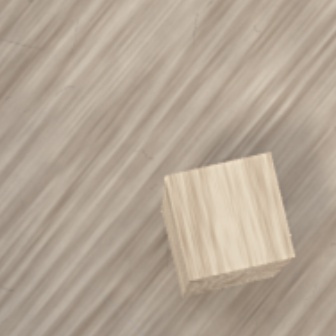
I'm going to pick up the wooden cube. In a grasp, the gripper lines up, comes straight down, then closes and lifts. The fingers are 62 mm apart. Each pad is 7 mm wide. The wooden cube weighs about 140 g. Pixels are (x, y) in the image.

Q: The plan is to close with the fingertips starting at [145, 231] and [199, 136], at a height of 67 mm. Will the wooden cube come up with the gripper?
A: No
